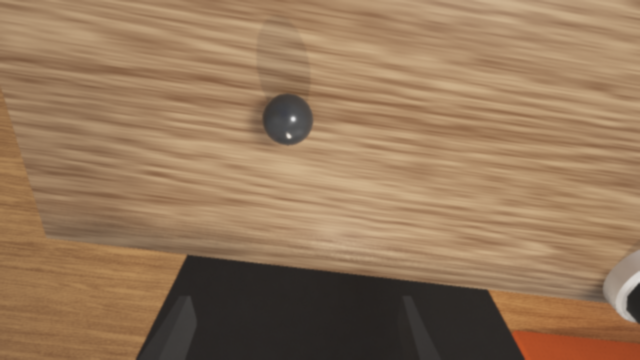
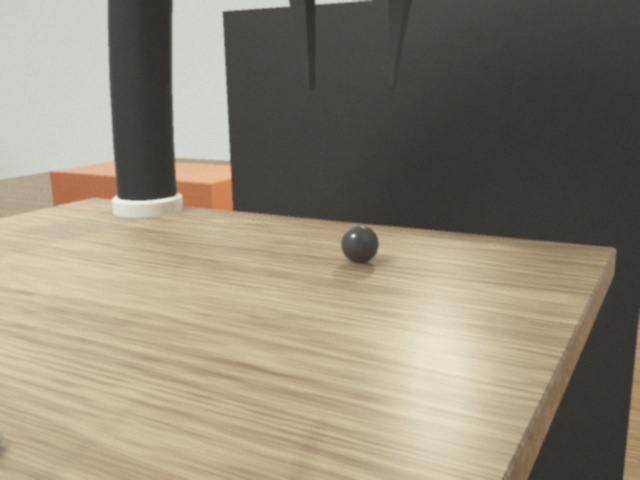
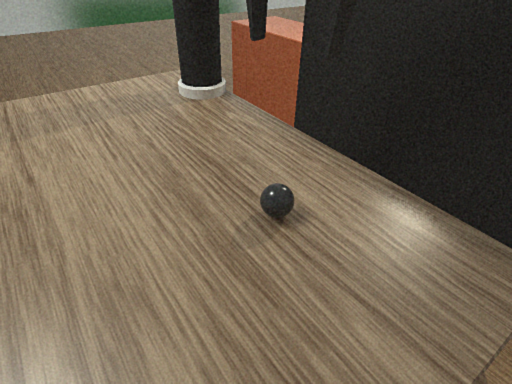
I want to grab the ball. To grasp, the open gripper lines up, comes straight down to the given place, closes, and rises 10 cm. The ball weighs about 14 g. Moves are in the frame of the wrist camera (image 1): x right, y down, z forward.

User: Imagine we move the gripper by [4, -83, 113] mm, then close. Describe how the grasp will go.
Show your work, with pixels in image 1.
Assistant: Open fingertips: [257, 129] and [367, 128]
Their height above the table: 19 mm
Way in: clear.
The fingers overlap it by 16 mm from their tips.
Width at the pads: 35 mm
Once gripped, the pads press on it about 10° from head-on.
Weight: about 14 g
Center of mass: [287, 119], 6 mm horizontally from the middle of where it's gripped
The pads can hold that.
Answer: It's held firmly, and lifts cleanly.
